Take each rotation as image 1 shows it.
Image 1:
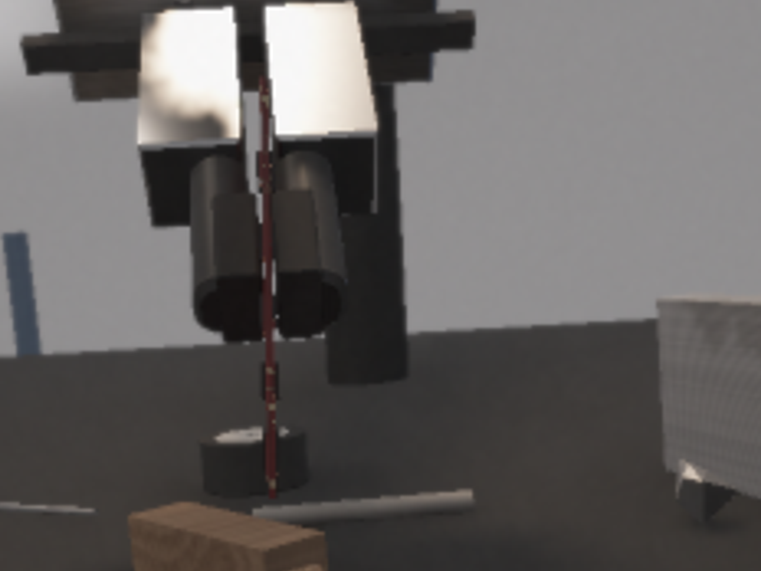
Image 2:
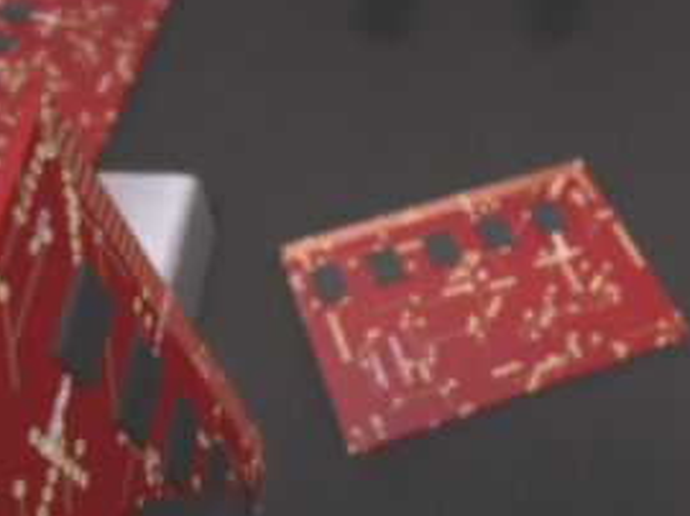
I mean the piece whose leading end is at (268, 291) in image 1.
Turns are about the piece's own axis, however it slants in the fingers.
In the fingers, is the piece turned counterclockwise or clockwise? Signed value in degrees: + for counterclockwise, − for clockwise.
-3

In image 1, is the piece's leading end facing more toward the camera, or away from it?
Toward
